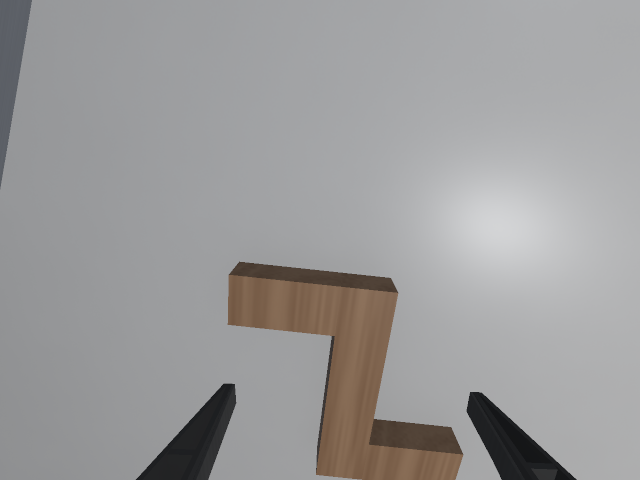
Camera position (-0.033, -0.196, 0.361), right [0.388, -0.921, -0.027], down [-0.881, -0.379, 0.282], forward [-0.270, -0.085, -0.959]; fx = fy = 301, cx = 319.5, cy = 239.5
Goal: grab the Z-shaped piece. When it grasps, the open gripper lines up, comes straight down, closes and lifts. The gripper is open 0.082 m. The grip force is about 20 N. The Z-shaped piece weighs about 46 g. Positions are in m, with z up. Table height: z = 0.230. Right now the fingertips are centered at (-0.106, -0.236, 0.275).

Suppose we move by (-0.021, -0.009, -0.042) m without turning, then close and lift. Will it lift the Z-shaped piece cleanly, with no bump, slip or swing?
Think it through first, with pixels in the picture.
Open fingertips: (264, 365) and (425, 371)
Their height above the table: 0.002 m
Way in: clear.
The fingers overlap it by 0.013 m from their tips.
Width at the pads: 0.024 m
Once gripped, the pads press on it head-on.
Weight: about 46 g
Center of mass: (351, 381), 0.003 m horizontally from the middle of where it's gripped
The pads can hold that.
Answer: Yes.

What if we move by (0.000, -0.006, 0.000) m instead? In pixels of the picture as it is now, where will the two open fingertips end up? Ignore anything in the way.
(250, 398) and (481, 406)
